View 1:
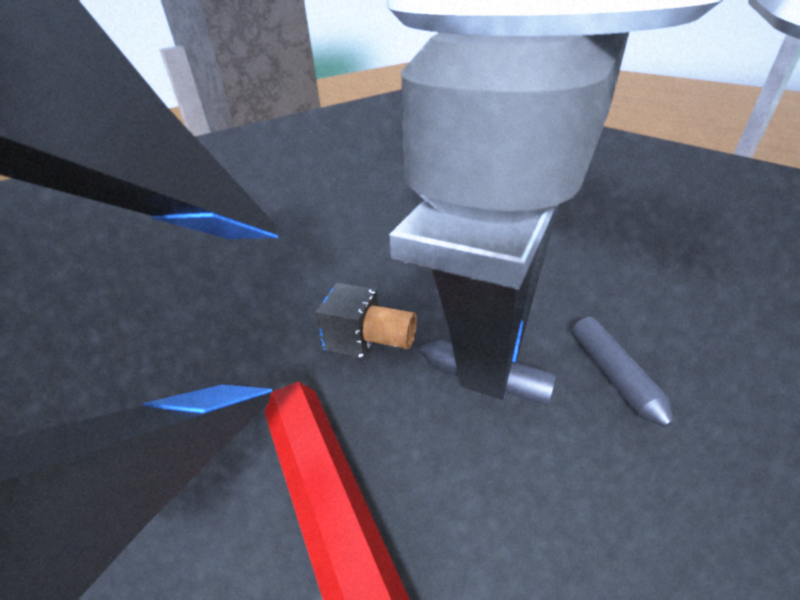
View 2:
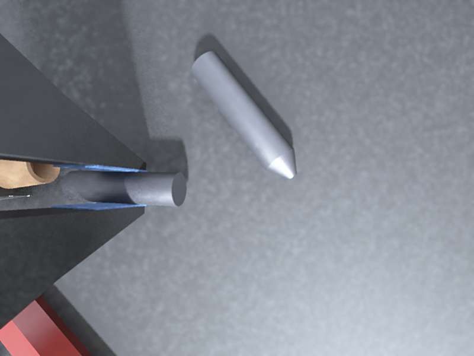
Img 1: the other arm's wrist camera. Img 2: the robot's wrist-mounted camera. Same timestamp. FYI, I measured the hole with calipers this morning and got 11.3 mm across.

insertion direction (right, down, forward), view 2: [-0.95, 0.12, 0.27]
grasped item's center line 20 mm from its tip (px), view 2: (106, 187)
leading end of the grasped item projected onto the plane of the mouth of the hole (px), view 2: (44, 187)
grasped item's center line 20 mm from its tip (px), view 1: (472, 364)
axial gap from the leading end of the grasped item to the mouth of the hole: 6.4 mm
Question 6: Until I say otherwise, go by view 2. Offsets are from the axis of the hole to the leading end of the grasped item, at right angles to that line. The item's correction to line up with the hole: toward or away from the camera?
Away
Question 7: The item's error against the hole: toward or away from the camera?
Toward
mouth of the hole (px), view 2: (44, 163)
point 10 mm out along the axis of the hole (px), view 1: (436, 335)
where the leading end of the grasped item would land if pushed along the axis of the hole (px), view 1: (404, 345)
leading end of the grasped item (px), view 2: (58, 185)
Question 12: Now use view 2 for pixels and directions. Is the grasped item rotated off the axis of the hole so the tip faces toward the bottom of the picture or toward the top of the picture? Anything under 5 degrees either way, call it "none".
up
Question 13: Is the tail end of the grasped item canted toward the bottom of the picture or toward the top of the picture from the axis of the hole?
down
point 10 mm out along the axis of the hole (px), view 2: (65, 159)
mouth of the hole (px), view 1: (411, 330)
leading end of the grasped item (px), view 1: (421, 348)
